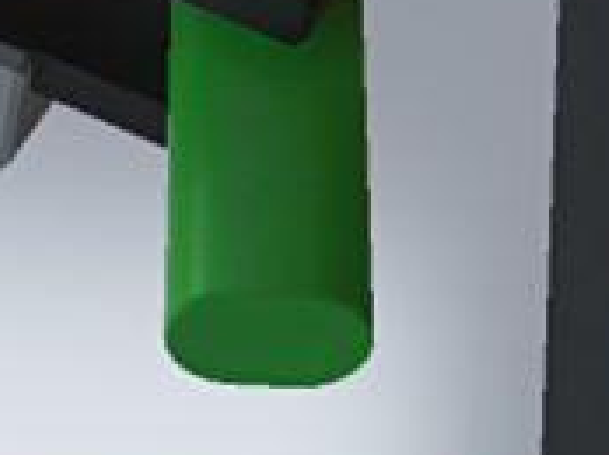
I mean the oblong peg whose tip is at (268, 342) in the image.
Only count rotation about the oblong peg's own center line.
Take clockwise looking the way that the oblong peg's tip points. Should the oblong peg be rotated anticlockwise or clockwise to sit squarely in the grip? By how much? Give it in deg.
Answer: Anticlockwise, 6 deg

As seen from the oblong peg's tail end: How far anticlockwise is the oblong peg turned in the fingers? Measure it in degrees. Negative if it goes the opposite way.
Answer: -6

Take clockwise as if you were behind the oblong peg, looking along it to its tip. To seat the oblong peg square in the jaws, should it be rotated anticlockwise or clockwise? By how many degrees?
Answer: Anticlockwise, 6 deg

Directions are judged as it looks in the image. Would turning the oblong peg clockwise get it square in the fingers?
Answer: Yes

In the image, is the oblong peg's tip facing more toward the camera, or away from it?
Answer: Toward
